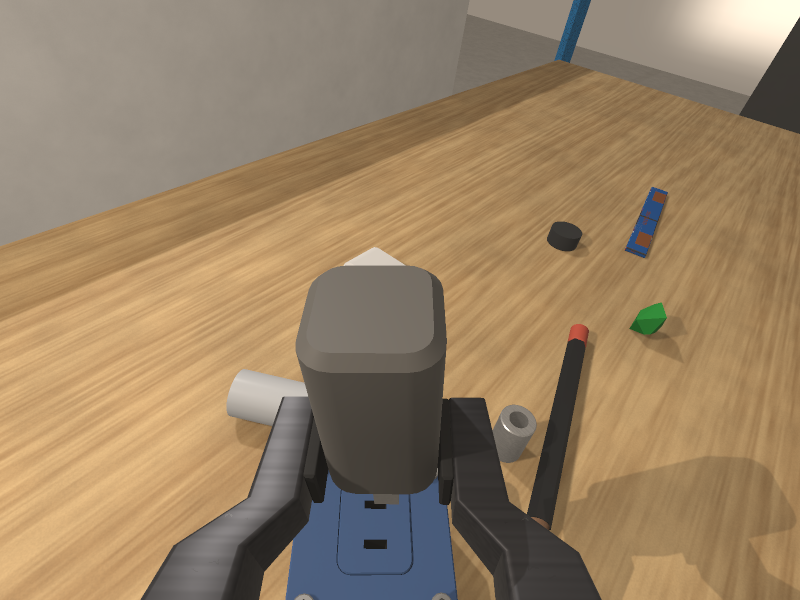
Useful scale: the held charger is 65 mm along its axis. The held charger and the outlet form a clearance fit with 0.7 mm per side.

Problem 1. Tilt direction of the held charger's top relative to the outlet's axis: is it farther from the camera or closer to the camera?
Closer
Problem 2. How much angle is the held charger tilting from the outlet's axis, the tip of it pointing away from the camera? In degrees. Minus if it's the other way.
2
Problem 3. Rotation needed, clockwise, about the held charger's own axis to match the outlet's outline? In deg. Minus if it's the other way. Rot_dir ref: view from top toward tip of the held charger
-3
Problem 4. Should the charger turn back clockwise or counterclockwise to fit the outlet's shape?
counterclockwise
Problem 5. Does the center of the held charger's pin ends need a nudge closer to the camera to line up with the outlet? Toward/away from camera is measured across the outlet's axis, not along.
No
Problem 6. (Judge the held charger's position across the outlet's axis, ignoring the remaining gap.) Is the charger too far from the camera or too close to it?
Too close to the camera, by 3.5 mm.
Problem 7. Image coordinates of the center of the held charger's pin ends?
[387, 478]
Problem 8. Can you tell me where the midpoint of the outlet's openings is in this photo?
[375, 523]
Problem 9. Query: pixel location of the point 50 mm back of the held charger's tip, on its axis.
[377, 360]
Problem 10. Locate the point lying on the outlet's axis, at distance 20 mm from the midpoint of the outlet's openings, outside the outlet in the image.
[380, 497]
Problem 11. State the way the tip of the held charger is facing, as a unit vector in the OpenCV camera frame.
[0.02, 0.73, 0.69]
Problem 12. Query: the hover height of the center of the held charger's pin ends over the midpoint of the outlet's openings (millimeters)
40.6 mm
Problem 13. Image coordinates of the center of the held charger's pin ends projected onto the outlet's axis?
[387, 465]
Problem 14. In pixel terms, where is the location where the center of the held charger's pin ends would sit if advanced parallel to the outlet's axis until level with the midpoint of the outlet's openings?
[375, 535]
